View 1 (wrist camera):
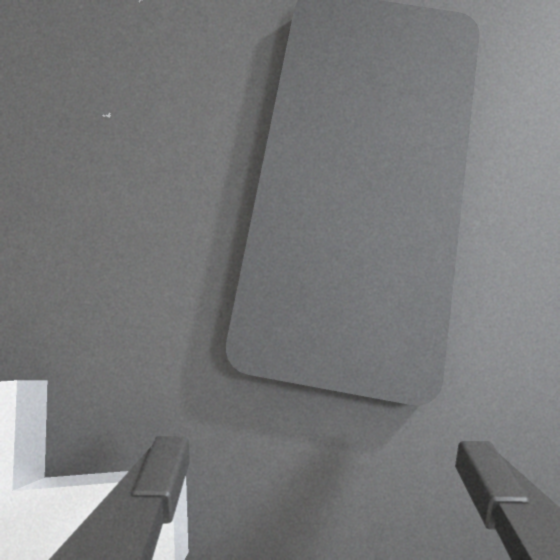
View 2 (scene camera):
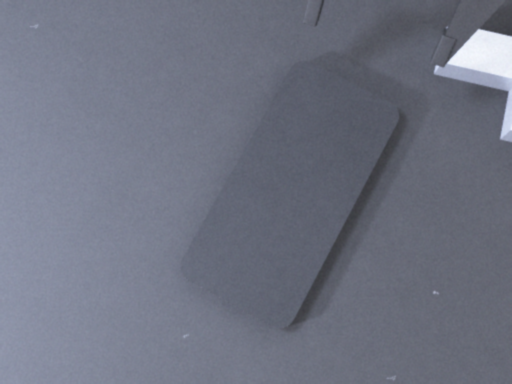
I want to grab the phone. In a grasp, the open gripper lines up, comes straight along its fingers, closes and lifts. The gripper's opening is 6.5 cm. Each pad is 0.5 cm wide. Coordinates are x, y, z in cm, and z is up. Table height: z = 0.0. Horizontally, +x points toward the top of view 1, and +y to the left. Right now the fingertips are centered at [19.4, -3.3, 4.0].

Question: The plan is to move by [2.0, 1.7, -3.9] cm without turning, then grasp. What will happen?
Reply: A finger hits the phone on the way in.

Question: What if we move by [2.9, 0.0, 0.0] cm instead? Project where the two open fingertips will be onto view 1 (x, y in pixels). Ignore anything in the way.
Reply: [194, 329] and [446, 333]
